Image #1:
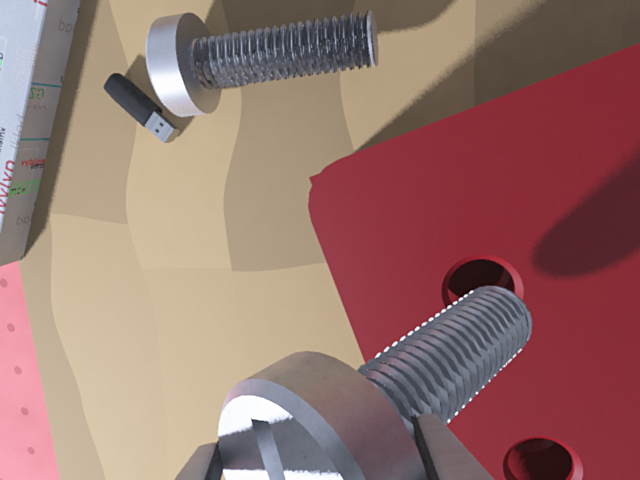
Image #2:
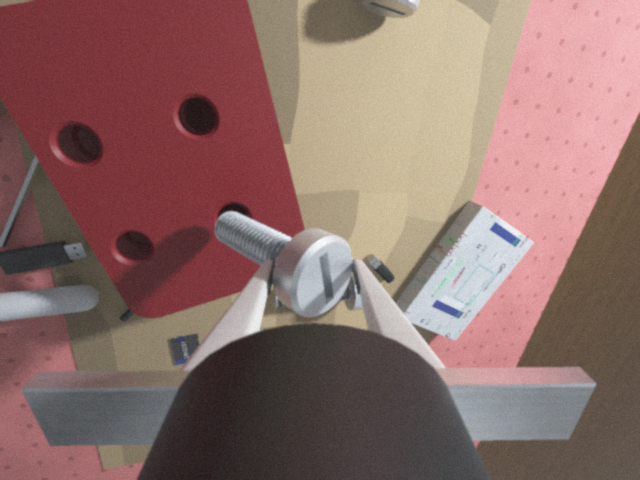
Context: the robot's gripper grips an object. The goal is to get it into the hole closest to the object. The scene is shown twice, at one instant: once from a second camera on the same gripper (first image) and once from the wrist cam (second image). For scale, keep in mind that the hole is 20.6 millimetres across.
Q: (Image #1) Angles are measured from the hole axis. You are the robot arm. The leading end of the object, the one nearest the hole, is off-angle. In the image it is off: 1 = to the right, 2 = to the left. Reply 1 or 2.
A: 1
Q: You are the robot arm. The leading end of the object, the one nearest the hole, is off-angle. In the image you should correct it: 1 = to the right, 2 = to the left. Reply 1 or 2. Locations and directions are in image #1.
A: 2
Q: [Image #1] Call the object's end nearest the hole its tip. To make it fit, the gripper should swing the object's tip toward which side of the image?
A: Left
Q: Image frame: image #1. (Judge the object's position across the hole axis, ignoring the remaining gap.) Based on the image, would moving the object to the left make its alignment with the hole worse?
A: No
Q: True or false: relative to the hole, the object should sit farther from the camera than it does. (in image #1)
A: False
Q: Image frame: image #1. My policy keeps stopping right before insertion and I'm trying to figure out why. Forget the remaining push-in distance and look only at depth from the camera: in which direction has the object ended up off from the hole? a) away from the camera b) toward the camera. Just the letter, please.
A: a
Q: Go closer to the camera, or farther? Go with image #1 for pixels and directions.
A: Closer.
